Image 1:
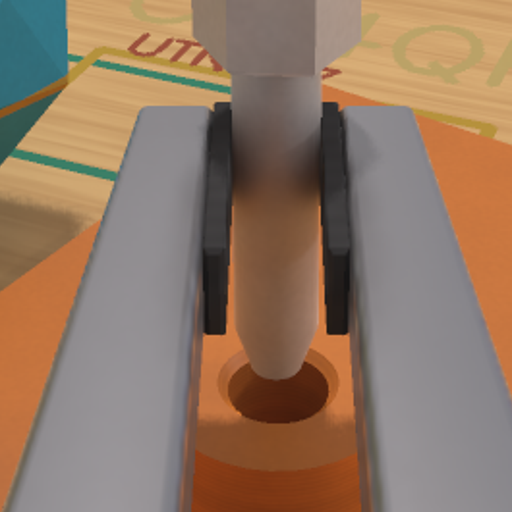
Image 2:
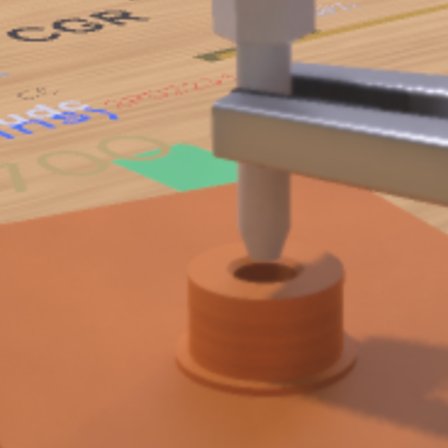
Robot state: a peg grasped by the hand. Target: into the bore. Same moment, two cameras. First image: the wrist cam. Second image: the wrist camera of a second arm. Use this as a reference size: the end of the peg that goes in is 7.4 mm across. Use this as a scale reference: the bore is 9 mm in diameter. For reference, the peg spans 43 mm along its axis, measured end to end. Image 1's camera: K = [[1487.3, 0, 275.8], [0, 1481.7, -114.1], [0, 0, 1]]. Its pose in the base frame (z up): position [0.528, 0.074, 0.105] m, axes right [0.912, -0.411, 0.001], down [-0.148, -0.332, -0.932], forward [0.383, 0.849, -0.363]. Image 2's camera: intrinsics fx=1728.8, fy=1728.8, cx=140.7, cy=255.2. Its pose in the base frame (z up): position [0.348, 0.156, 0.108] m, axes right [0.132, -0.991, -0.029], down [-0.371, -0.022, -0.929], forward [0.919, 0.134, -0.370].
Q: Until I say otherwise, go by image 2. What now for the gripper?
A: It's lined up and straight, so slide it straight in.
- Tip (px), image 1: (276,362)
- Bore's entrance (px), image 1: (278,381)
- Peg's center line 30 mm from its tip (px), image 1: (276,61)
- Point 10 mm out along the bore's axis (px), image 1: (278,287)
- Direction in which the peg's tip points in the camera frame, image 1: [0.00, 0.93, 0.36]
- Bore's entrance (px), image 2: (265,268)
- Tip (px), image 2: (264,255)
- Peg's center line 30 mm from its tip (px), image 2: (263,46)
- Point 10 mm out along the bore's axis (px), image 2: (265,201)
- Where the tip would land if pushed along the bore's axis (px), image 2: (264,269)
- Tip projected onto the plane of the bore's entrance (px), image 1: (276,381)
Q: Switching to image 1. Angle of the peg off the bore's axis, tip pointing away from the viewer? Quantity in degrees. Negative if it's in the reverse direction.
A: 0
